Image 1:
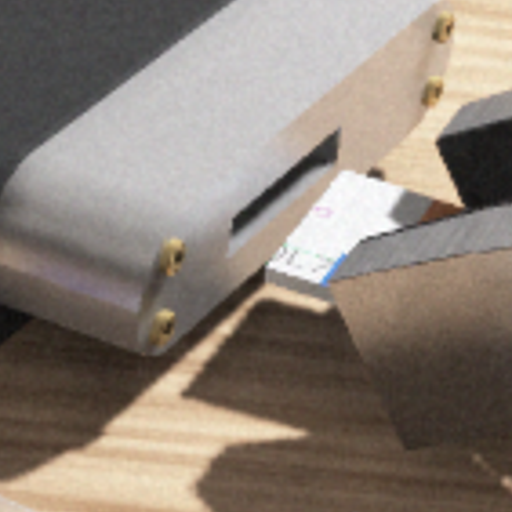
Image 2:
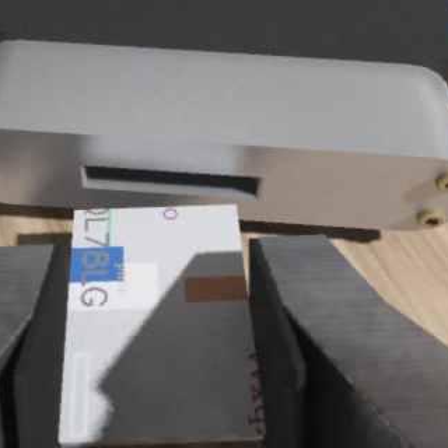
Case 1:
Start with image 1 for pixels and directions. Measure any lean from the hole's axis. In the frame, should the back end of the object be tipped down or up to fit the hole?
down
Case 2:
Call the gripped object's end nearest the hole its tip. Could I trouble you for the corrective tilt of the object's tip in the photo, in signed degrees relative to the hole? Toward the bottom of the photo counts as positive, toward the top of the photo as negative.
-2°
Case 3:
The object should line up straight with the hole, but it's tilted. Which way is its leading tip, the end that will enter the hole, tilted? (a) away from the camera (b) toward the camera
b
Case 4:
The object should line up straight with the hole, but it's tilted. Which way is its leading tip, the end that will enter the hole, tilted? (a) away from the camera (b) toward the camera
b
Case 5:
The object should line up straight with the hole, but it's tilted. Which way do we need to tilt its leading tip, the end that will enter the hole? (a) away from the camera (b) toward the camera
a
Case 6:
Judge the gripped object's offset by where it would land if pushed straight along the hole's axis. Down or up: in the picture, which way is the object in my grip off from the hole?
down
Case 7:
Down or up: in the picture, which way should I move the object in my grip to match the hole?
up
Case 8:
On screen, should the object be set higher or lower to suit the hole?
higher
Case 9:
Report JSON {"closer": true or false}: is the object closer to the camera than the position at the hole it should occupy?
{"closer": true}
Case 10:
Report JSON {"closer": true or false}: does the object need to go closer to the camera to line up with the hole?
{"closer": false}
